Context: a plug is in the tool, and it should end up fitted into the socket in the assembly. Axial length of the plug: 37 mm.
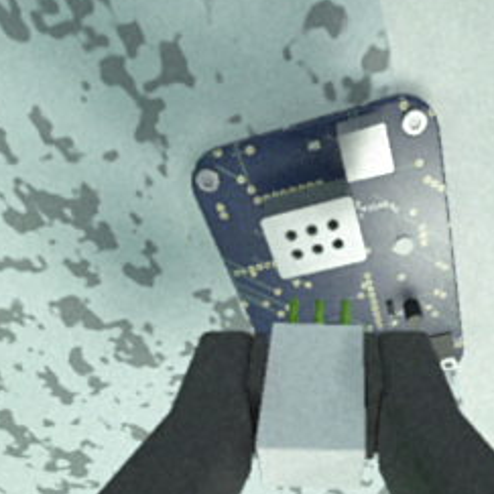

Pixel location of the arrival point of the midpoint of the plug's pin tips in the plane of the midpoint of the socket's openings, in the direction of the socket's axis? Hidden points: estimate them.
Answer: (318, 246)
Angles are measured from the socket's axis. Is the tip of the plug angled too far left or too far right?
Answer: Too far right
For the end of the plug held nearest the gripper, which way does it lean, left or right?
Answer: left
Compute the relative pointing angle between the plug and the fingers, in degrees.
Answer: 6°
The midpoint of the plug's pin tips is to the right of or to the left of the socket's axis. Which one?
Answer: Right
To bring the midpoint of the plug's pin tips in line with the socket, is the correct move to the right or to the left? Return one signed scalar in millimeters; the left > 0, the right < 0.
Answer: 1
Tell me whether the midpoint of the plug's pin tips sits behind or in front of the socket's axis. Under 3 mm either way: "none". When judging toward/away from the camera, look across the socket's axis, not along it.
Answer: none
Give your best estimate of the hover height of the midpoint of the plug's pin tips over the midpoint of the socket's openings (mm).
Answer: 26 mm
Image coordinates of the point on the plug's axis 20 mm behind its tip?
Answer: (315, 386)
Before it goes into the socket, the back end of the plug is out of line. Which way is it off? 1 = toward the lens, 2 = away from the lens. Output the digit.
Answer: 2
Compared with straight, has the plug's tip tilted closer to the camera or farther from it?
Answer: Closer to the camera.
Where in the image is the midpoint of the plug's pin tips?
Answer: (319, 311)
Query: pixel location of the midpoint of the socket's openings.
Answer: (314, 240)
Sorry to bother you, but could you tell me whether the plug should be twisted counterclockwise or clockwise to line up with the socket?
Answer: Counterclockwise
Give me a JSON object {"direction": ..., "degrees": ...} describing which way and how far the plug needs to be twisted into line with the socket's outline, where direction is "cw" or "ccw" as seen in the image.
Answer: {"direction": "ccw", "degrees": 15}
